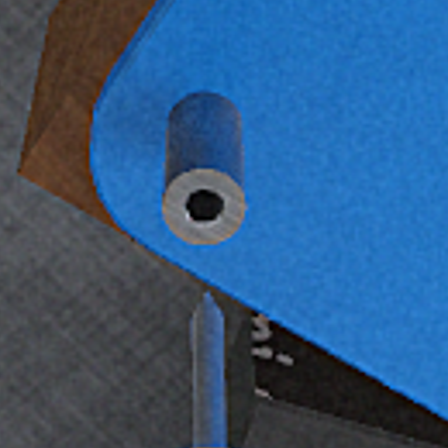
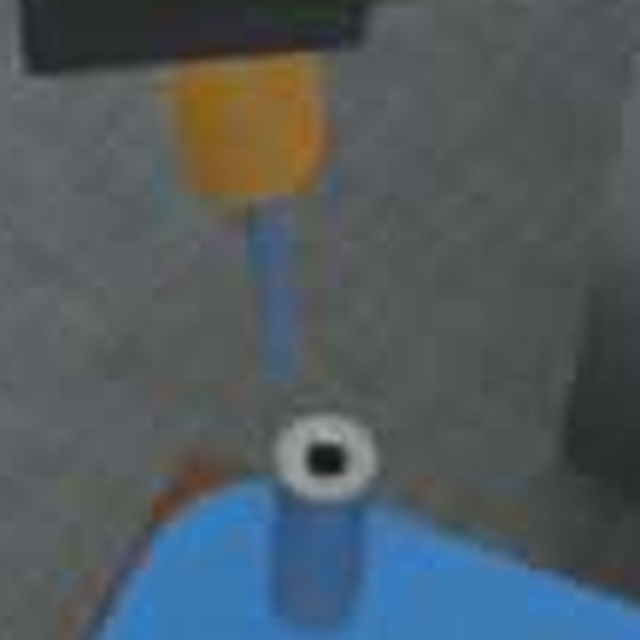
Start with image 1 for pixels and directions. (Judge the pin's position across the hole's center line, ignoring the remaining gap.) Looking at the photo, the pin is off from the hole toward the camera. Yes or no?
No

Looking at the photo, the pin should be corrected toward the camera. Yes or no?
Yes

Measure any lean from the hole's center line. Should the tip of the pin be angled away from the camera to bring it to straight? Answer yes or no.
yes
